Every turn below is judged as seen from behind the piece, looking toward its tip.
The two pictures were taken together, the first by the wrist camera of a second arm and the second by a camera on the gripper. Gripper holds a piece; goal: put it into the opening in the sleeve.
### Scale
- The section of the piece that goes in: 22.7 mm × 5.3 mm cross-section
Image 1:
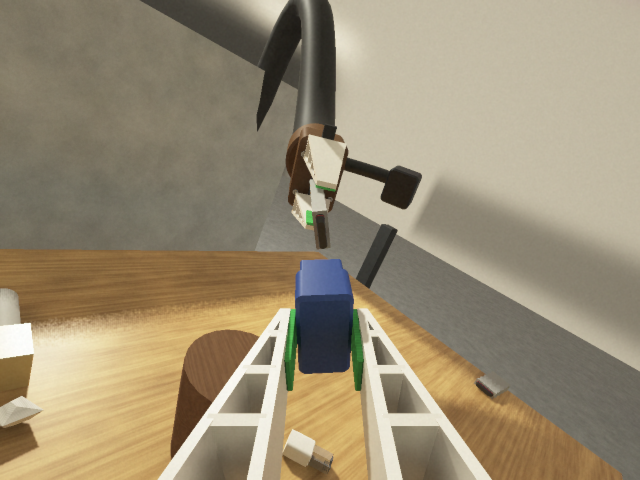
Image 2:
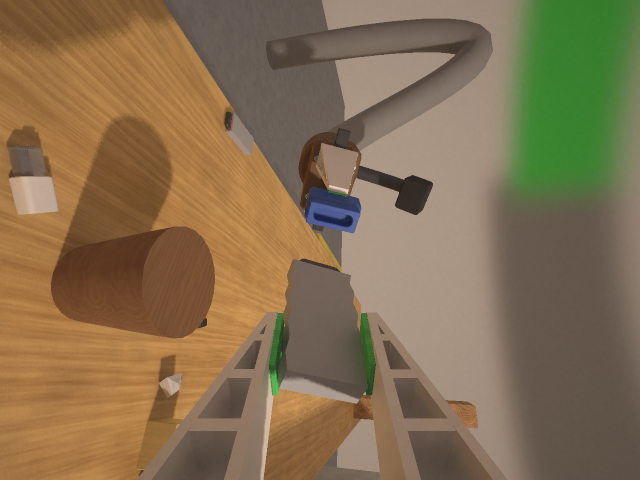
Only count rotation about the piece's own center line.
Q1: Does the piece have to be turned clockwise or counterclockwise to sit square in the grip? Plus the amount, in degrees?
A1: 20° counterclockwise
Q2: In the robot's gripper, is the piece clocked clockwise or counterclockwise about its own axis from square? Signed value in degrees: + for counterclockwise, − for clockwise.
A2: -20
